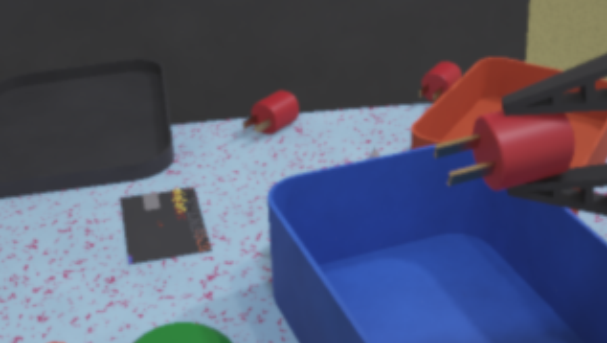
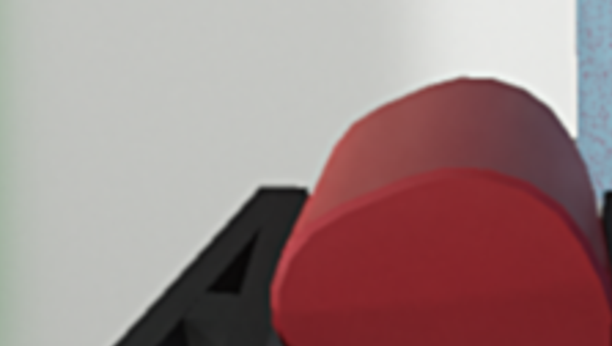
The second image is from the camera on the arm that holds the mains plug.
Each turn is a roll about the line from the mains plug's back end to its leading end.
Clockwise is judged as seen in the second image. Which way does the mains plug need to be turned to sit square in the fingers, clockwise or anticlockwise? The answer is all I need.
Clockwise
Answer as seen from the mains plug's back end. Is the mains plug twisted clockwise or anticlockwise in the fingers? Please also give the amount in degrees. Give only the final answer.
26° anticlockwise
